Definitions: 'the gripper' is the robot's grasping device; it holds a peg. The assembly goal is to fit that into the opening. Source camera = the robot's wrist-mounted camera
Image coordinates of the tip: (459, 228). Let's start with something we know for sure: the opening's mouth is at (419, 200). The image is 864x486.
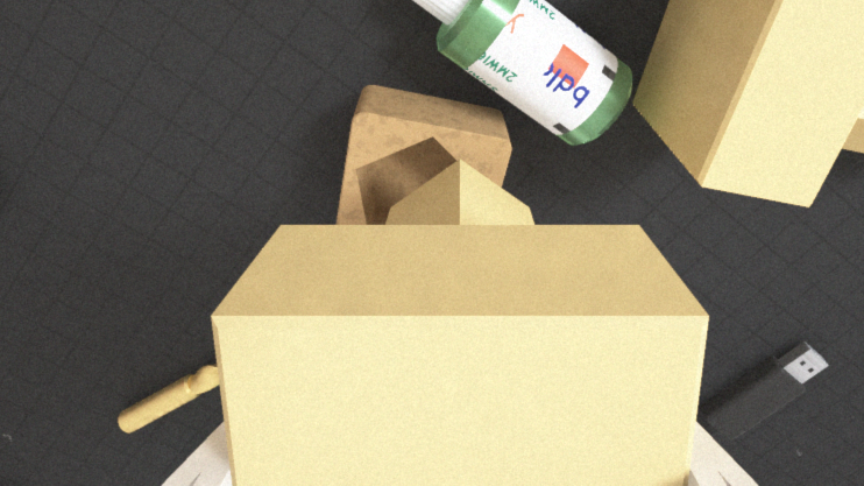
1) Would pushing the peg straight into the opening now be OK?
No. Swing the peg's back end 2° right and 10° away from the camera, pivoting on its tip. Turn it 12° clockwise, as seen from its back end. Shift the peg 10.8 mm left and 1.9 mm towards the camera. Then slide it straight in.
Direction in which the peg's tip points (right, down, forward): [0.00, -0.28, 0.96]
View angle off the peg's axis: 21°
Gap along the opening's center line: 12.2 mm
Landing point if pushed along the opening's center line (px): (458, 205)
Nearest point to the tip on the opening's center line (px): (418, 222)
